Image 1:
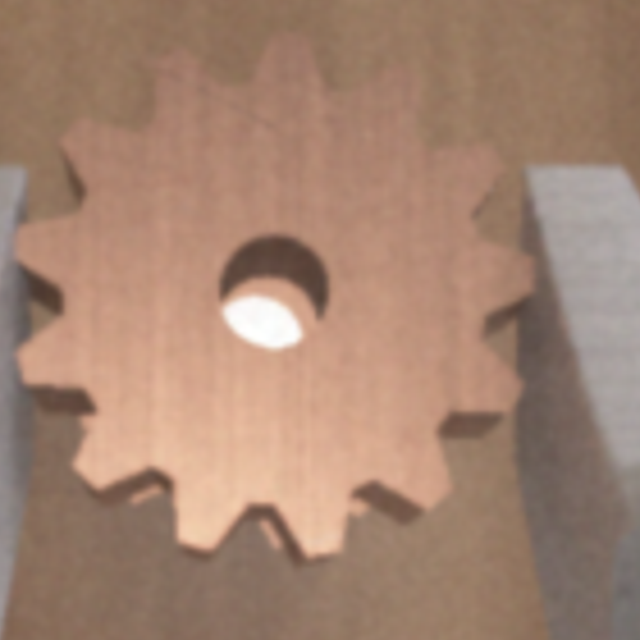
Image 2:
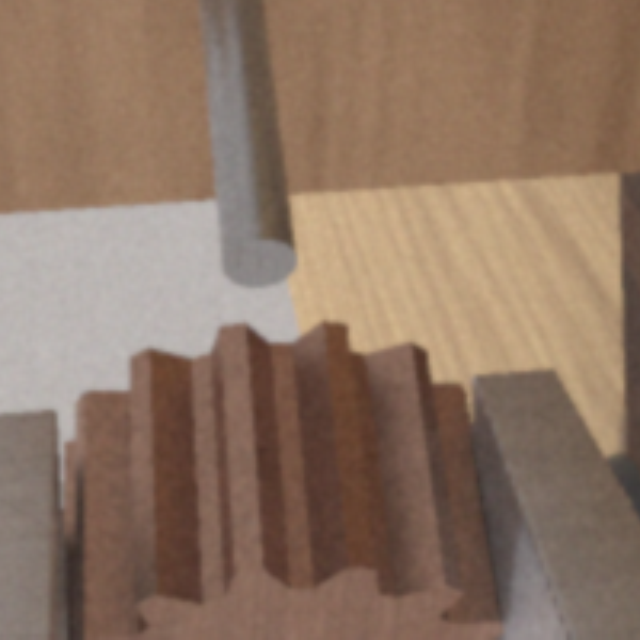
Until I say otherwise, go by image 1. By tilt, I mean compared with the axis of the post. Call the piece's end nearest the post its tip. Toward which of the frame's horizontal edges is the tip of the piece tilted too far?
Toward the bottom edge
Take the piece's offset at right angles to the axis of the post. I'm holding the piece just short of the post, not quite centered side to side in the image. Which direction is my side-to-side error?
Rightward.
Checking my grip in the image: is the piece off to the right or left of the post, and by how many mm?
Right, 0.7 mm
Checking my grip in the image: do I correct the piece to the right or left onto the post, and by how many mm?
Left, 0.7 mm
